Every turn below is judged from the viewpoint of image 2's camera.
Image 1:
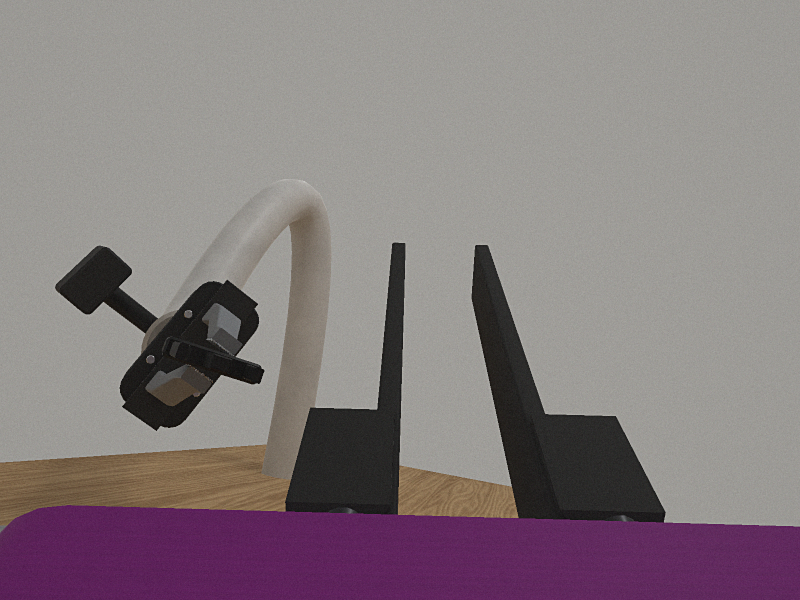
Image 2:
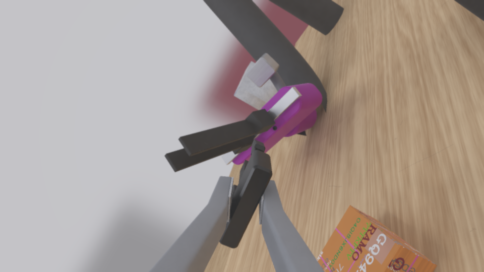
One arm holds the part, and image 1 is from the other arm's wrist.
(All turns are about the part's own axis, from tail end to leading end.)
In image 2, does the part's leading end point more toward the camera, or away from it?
away

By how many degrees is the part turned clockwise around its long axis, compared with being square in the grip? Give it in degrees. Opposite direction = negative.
19

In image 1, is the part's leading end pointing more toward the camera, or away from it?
toward
